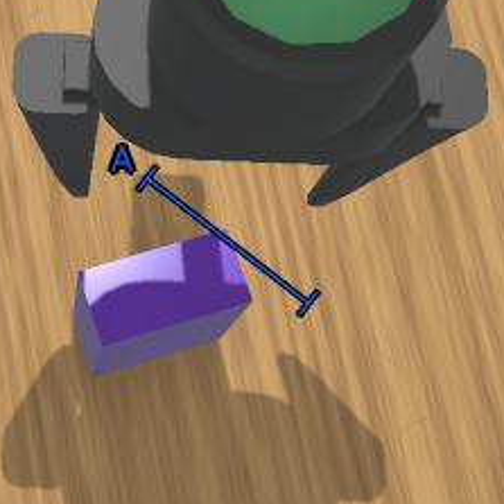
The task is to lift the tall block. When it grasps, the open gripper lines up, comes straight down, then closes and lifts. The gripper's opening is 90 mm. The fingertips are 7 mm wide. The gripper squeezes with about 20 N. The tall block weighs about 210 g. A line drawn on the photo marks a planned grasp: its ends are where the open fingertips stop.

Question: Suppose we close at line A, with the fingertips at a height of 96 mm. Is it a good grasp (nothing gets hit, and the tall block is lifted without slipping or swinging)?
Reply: No.
